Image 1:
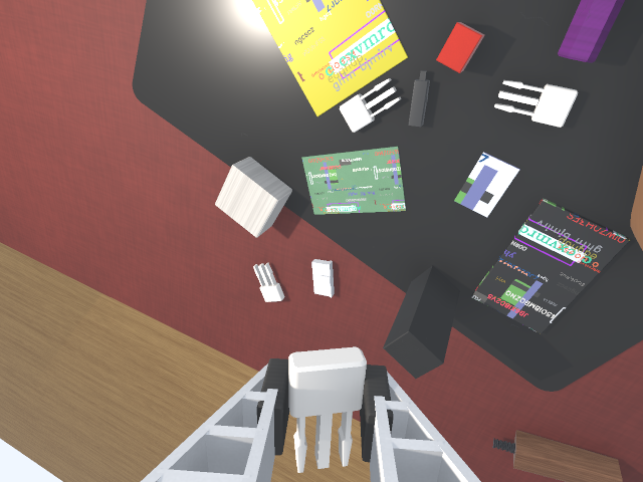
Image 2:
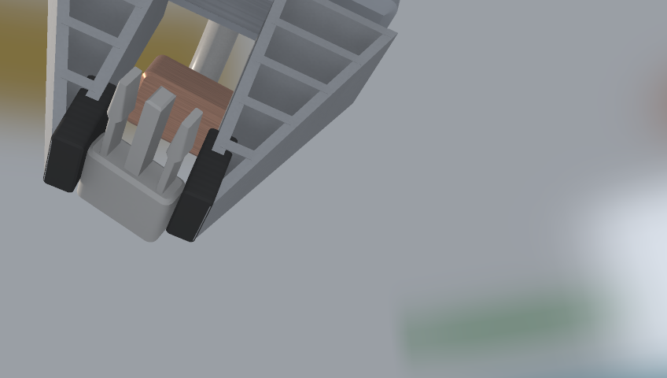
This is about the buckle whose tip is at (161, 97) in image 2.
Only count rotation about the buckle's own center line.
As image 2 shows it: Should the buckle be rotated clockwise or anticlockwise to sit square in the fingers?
anticlockwise
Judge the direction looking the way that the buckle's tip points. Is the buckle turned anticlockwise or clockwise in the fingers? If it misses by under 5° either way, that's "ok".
anticlockwise
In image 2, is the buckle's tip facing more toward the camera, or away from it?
toward
